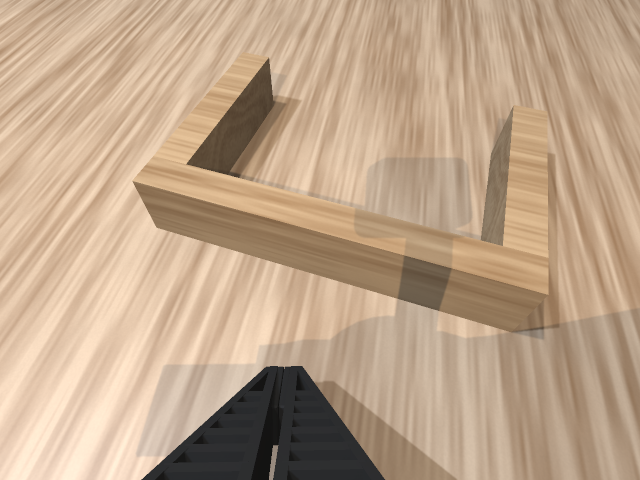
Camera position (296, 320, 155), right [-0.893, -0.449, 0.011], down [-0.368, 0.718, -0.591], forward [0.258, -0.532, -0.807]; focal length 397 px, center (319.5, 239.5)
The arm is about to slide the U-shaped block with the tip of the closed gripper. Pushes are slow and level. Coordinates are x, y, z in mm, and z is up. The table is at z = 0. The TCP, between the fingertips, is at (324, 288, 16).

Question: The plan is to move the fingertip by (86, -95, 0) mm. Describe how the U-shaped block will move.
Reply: It slides, and turns clockwise by about 25° (seen from above).

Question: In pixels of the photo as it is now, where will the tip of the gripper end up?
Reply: (231, 142)
